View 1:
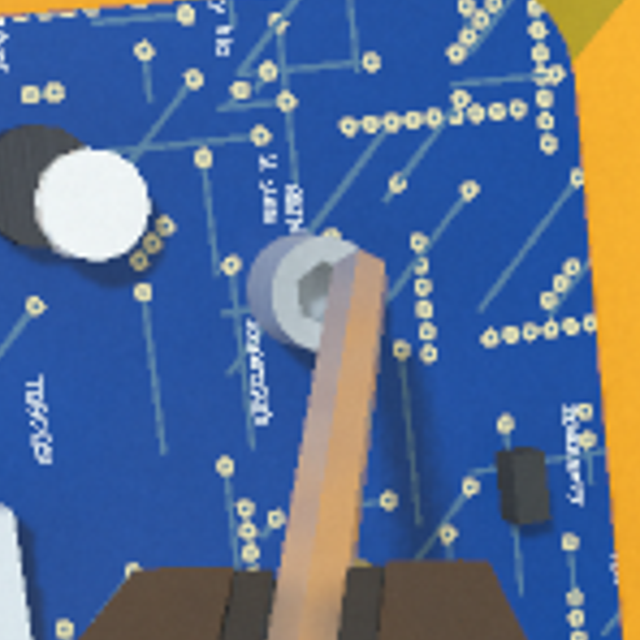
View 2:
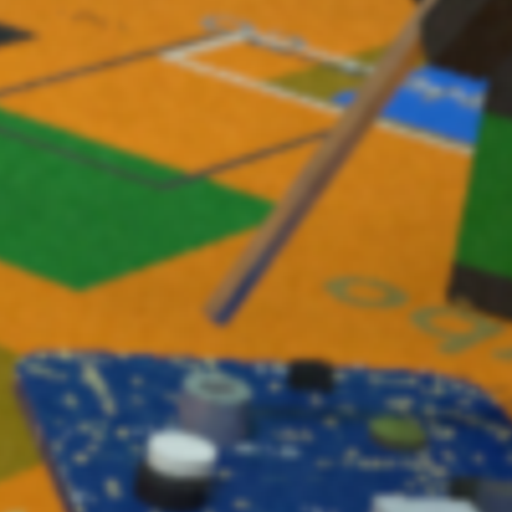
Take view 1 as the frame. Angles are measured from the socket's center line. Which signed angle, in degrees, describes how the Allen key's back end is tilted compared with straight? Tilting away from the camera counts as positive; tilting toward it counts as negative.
-19°
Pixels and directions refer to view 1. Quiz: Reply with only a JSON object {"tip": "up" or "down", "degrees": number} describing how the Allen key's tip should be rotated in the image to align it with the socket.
{"tip": "down", "degrees": 20}
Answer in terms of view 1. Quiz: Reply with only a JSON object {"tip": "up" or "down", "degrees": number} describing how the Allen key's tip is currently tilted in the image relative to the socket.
{"tip": "up", "degrees": 20}
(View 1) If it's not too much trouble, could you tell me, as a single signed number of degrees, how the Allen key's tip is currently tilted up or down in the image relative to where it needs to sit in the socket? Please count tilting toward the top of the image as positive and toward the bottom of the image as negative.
+20°
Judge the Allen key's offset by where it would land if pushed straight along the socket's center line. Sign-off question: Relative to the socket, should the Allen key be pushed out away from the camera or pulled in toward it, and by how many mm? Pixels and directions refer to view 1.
Out away from the camera, 1 mm
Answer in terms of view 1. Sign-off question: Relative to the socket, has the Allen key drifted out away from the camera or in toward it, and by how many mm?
In toward the camera, 1 mm
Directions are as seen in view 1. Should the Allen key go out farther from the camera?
Yes
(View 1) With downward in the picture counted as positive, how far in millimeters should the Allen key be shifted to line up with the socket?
+1 mm
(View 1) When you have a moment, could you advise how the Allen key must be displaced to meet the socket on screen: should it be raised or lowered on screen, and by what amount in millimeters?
Lowered, 1 mm
